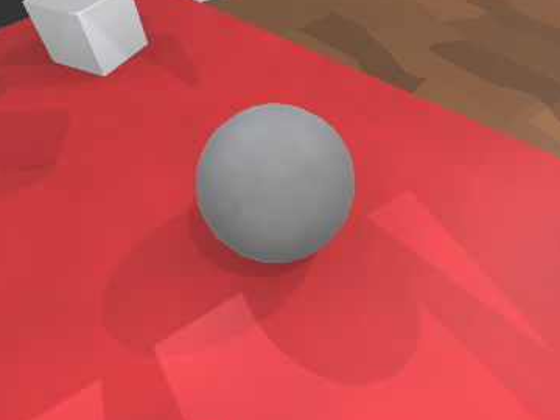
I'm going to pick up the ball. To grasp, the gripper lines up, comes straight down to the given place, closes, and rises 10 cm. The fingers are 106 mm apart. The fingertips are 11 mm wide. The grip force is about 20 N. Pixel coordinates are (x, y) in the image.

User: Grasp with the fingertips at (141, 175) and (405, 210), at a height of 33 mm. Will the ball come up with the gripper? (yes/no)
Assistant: yes
